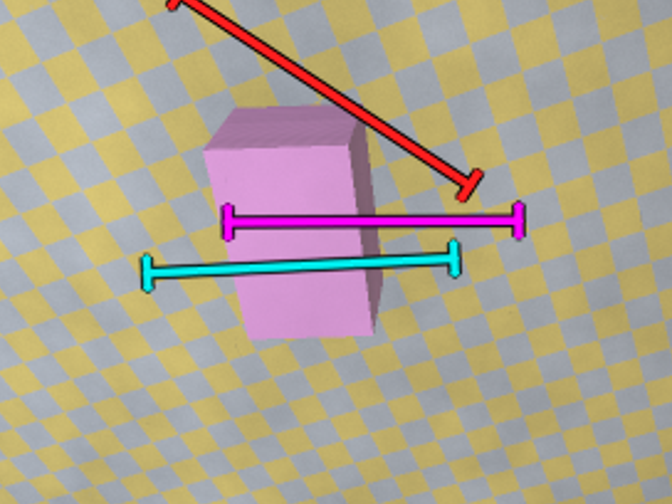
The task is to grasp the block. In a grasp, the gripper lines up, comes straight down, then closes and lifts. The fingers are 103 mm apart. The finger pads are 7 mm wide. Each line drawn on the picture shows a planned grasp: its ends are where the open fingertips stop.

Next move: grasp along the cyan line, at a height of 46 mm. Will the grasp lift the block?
No
